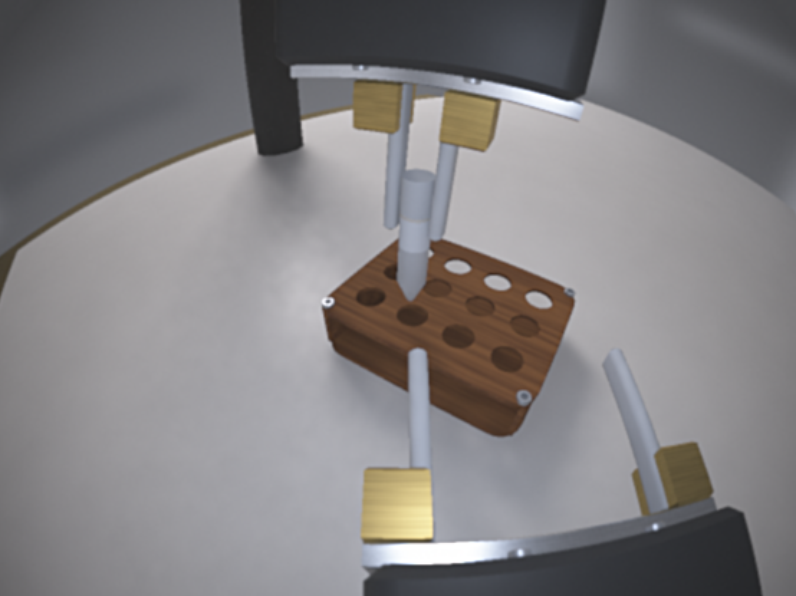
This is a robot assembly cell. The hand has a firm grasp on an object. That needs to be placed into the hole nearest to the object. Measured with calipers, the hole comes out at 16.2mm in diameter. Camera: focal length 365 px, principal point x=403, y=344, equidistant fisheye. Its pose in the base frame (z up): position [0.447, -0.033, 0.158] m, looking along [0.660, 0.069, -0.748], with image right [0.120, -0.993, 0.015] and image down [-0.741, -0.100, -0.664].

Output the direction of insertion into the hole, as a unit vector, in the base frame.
[0.00, 0.00, -1.00]
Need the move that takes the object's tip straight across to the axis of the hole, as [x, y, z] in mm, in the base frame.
[0.5, -1.3, 0.0]
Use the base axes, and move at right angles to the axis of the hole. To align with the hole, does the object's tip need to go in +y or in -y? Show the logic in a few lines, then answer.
Move right ≈ 1.3 mm, along [0.08, -1.00, 0.00]
Move away from the camera ≈ 0.4 mm, along [1.00, 0.08, 0.00]
y: 1.3 × -1.0 + 0.4 × 0.08 = -1.3 mm
Final answer: -y
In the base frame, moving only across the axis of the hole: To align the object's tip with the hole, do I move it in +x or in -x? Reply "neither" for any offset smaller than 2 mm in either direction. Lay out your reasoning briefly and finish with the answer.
Move right ≈ 1.3 mm, along [0.08, -1.00, 0.00]
Move away from the camera ≈ 0.4 mm, along [1.00, 0.08, 0.00]
x: 1.3 × 0.08 + 0.4 × 1.0 = 0.5 mm
Final answer: neither
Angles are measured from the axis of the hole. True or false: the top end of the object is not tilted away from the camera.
True
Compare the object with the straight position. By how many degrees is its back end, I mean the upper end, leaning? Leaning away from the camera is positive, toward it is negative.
-2°
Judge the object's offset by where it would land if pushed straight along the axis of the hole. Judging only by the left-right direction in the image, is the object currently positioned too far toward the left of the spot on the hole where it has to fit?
Yes
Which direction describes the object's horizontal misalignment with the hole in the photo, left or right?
Left
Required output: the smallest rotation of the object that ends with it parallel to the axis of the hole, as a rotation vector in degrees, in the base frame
[-2, 2, 0]
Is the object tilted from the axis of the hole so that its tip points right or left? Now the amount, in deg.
left, 1°
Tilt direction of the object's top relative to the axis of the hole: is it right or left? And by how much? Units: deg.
right, 1°
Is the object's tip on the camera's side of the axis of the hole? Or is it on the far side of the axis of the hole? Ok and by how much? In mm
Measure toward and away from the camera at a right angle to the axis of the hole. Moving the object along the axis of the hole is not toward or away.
camera's side, 0.4 mm
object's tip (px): x=410, y=298
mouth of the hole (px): x=412, y=315
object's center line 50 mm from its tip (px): x=416, y=206
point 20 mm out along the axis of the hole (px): x=413, y=284
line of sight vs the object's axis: 47°
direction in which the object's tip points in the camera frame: [-0.04, 0.64, 0.77]
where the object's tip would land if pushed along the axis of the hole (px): x=409, y=315
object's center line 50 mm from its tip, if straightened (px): x=413, y=204
